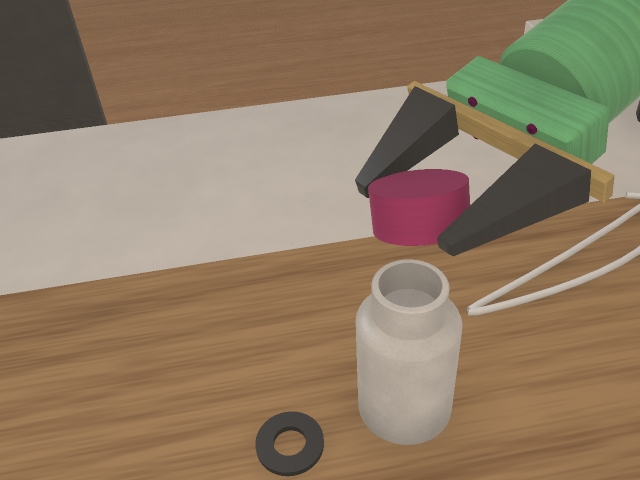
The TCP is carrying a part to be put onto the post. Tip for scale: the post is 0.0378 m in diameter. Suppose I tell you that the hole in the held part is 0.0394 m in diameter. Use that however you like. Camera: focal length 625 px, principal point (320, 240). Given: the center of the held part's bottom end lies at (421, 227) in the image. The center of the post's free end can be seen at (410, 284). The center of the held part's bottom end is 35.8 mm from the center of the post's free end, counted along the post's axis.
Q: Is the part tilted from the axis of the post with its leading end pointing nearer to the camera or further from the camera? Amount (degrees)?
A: Nearer, 19 degrees
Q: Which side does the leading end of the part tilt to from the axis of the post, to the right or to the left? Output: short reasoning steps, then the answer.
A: Leading end at (421, 227)
20 mm back along its center line: (417, 185)
If it were straight, that would be at (423, 191)
The difference has a component of 6.0 px to the left
At about 2.33 px/mm, that's 6.0 / 2.33 = 2.6 mm
Its upper end leans asin(2.6 / 20) = 7° that way, so its leading end points to the right
=> Right
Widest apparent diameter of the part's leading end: 98 px
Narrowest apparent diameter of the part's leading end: 34 px
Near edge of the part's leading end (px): (418, 246)
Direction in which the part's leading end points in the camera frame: [0.13, 0.93, 0.35]
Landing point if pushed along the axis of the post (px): (418, 284)
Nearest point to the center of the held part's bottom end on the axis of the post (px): (412, 227)
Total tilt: 20 degrees
